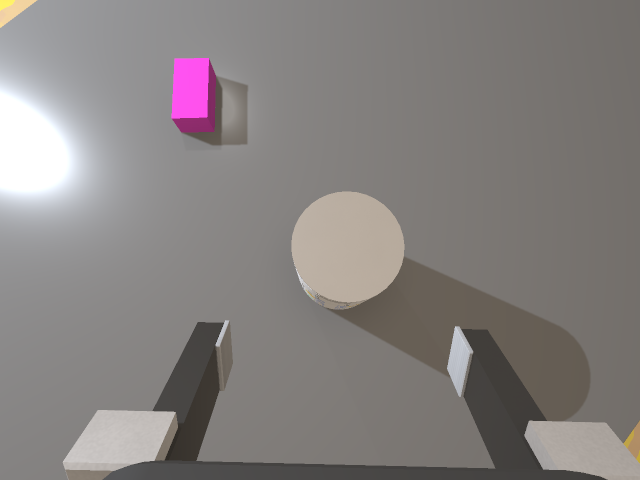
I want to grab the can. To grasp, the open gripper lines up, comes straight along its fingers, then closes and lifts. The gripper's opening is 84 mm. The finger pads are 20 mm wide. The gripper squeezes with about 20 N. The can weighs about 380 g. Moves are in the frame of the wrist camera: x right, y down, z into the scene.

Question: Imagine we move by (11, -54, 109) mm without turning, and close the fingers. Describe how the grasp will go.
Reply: It's held firmly, and lifts cleanly.

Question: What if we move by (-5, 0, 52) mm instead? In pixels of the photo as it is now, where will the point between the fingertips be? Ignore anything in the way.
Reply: (325, 317)

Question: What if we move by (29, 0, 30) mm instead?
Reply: (401, 327)
